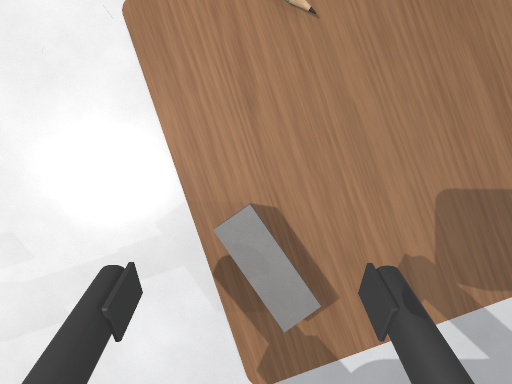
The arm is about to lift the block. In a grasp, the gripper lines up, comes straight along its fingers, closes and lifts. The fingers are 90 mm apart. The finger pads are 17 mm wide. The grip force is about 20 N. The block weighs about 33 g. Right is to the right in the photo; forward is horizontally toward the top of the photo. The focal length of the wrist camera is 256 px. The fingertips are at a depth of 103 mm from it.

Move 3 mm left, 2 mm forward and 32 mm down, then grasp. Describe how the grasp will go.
It slips out of the fingers as they lift.

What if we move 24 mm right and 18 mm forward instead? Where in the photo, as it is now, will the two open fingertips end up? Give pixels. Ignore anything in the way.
(199, 233) and (419, 234)

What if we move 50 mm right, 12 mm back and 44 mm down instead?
(259, 274) and (414, 274)

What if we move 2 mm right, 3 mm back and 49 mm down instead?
(179, 256) and (330, 256)
